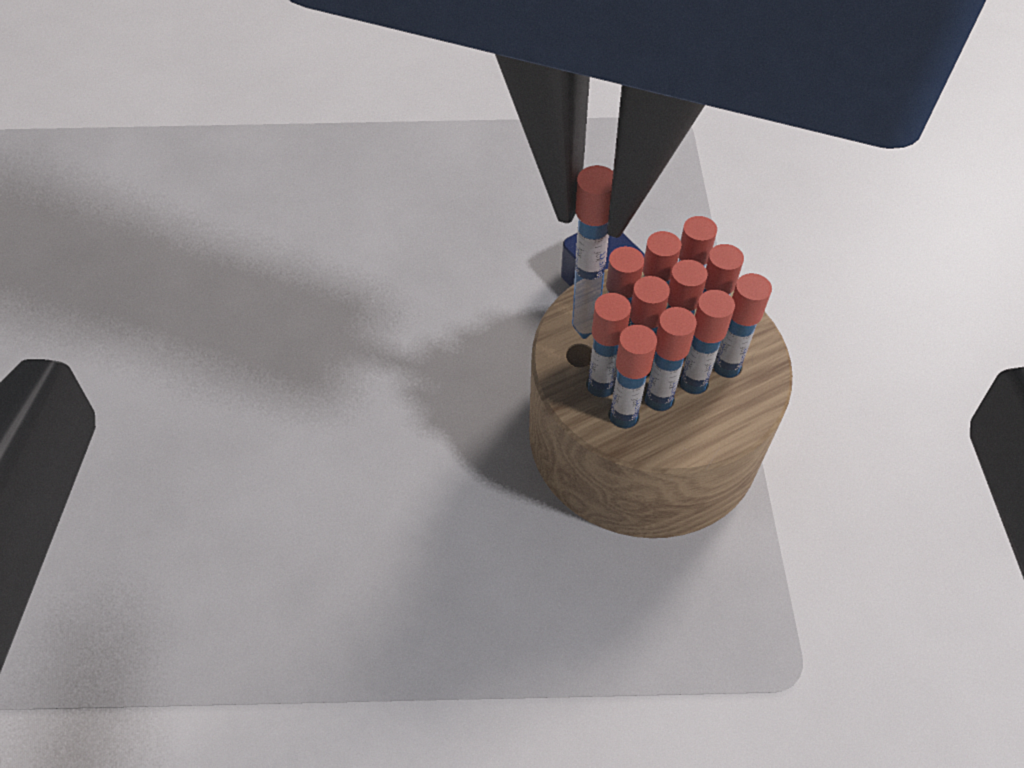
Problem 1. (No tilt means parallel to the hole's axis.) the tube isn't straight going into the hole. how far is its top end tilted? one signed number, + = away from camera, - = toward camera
-3°
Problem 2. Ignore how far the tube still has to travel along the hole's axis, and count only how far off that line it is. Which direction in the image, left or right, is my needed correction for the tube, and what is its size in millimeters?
Left, 1 mm
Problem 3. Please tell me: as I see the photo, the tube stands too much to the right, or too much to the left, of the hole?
Too much to the right
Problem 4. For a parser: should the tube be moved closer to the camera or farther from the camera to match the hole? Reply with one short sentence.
It should be moved closer to the camera.
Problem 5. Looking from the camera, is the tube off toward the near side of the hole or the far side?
Far side
